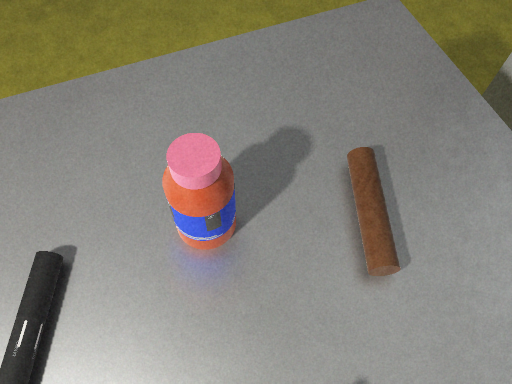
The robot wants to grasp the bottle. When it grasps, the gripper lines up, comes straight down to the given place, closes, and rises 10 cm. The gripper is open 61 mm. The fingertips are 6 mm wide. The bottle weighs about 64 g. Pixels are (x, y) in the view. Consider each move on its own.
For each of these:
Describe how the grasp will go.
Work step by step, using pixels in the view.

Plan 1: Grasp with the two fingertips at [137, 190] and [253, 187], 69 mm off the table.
Way in: clear.
The fingers overlap it by 12 mm from their tips.
They meet a corner or a slope.
That's too steep for friction to hold.
Answer: It slips out as the fingers close.

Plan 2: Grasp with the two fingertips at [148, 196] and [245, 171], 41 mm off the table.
Way in: clear.
The fingers overlap it by 41 mm from their tips.
Width at the pads: 39 mm
Once gripped, the pads press on it about 10° from head-on.
Weight: about 64 g
Center of mass: [201, 196], 7 mm horizontally from the middle of where it's gripped
The pads can hold that.
Answer: It's held firmly, and lifts cleanly.

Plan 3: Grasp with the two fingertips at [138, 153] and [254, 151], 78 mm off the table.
Way in: clear.
The fingers overlap it by 3 mm from their tips.
Width at the pads: 27 mm
Once gripped, the pads press on it about 5° from head-on.
Weight: about 64 g
Center of mass: [201, 196], 4 mm horizontally from the middle of where it's gripped
The pads can hold that.
Answer: It's held firmly, and lifts cleanly.
